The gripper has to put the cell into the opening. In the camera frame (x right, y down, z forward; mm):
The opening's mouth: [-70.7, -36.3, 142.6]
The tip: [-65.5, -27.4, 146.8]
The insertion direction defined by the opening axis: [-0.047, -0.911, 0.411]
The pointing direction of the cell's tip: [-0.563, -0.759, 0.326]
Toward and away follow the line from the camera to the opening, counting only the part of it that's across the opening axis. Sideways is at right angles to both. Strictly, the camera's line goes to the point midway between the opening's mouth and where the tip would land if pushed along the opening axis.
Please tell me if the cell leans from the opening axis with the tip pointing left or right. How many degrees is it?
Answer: 28° left

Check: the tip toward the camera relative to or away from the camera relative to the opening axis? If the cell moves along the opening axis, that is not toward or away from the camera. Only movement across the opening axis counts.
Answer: Away

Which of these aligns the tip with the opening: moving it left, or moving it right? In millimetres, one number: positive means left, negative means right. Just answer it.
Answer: +8
